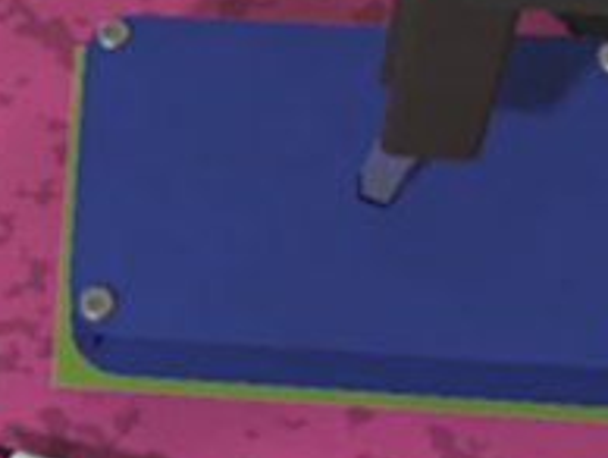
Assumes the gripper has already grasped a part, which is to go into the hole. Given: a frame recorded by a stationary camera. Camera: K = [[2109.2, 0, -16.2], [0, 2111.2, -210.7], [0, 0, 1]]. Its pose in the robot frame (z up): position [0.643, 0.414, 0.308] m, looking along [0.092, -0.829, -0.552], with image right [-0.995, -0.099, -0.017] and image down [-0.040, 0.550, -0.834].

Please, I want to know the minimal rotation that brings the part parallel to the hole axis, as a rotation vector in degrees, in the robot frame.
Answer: [6, 5, -2]

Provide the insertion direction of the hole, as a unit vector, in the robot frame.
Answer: [0.00, -0.32, -0.95]

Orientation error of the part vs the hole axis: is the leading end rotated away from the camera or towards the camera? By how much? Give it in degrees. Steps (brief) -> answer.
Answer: Leading end at [379, 183]
10 mm back along its center line: [390, 163]
If it were straight, that would be at [385, 157]
The difference has a component of 4.0 px towards the camera
At about 4.87 px/mm, that's 4.0 / 4.87 = 0.8 mm
Its tail end leans asin(0.8 / 10) = 5° that way, so its leading end points away from the camera
So: 5° away

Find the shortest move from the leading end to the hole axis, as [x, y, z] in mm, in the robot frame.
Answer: [0.0, -0.1, 0.0]

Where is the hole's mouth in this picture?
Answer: [378, 186]

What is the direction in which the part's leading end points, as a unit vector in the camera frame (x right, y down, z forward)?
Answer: [-0.04, 0.52, 0.85]

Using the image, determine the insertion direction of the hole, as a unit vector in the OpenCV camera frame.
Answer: [0.05, 0.61, 0.79]

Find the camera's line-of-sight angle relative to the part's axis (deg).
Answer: 24

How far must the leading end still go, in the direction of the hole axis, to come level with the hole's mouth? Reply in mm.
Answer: 1.5 mm

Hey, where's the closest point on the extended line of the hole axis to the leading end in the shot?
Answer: [379, 183]

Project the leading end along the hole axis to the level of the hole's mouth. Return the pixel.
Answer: [378, 187]

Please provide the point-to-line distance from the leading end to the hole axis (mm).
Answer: 0.1
